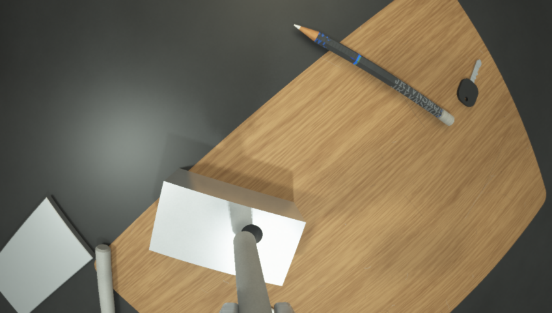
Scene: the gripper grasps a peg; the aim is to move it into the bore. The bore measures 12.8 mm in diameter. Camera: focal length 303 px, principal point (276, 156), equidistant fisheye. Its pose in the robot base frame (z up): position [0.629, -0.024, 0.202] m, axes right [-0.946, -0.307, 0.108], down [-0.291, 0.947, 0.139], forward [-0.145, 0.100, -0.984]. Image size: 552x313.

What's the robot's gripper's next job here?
Swing the peg's back end 3° to the left and 4° nearer to the camera, pivoting on its tip. Move the peg 4.4 mm to the right. Then slide it straight in.
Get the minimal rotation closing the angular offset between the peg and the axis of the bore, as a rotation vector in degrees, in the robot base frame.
[2, 4, 0]
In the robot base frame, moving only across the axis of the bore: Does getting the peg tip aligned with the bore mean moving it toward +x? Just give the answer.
No
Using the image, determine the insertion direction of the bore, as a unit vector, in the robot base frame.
[0.00, 0.00, -1.00]
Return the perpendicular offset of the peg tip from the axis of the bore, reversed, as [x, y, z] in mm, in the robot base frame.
[-4.2, -1.5, 0.0]
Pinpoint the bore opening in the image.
(251, 234)
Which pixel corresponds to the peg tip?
(244, 240)
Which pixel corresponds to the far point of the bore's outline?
(252, 244)
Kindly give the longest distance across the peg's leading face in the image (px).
17 px
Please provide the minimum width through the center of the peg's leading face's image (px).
15 px
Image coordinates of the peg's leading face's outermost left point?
(235, 240)
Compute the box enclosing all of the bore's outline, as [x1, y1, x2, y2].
[240, 224, 262, 244]
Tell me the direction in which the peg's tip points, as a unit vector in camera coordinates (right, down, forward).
[-0.16, -0.20, 0.97]
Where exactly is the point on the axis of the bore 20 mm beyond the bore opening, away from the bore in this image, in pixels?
(253, 249)
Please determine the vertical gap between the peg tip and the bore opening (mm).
7.0 mm
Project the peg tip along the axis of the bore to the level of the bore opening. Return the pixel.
(244, 235)
